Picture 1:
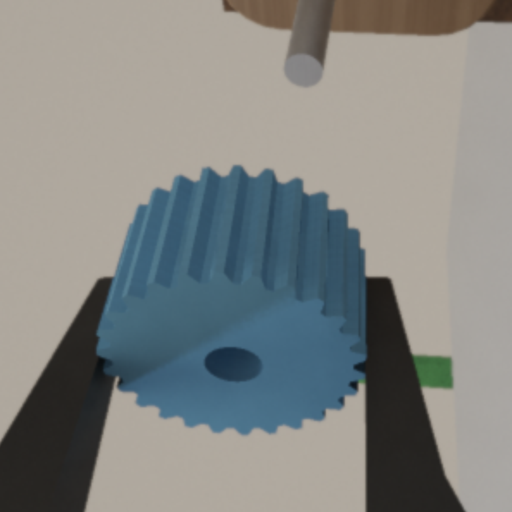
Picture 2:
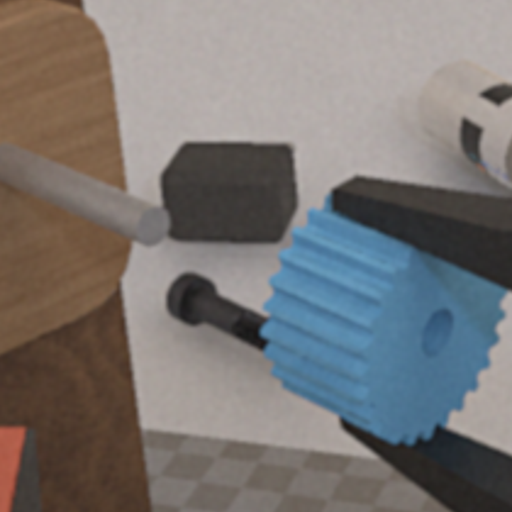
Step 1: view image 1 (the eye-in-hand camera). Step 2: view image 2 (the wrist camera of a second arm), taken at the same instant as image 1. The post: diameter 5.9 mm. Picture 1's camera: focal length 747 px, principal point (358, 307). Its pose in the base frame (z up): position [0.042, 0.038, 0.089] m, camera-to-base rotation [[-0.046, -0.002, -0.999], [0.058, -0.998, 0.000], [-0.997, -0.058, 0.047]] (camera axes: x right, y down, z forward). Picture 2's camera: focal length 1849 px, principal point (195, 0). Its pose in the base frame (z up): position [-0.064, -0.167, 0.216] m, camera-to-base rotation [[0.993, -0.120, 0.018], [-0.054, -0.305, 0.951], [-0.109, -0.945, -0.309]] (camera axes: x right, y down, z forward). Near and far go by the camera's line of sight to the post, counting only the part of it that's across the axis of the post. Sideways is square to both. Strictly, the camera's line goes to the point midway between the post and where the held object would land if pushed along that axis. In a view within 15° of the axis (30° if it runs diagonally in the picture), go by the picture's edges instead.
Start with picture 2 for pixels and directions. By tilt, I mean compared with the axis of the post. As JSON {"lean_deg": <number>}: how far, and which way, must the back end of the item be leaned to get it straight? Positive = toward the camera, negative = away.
{"lean_deg": 7}

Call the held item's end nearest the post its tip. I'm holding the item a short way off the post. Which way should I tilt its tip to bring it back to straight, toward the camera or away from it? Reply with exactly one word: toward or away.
away
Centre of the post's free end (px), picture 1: (303, 71)
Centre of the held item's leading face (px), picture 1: (248, 259)
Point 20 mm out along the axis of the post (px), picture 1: (285, 162)
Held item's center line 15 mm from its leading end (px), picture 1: (234, 358)
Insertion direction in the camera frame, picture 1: [0.07, -0.80, 0.59]
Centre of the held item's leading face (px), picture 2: (338, 289)
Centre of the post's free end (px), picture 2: (153, 226)
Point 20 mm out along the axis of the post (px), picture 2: (244, 266)
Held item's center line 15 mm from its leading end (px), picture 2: (431, 330)
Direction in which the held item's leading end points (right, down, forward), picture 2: [-0.70, -0.22, 0.68]
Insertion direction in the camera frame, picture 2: [-0.63, -0.18, 0.76]
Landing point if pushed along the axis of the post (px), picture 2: (154, 211)
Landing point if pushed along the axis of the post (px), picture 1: (288, 66)

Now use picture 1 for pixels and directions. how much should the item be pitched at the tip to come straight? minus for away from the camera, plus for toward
+6°

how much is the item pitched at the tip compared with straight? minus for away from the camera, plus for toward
-6°

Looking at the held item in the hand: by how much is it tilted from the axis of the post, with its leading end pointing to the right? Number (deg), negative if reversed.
-3

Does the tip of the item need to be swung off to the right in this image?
Yes.
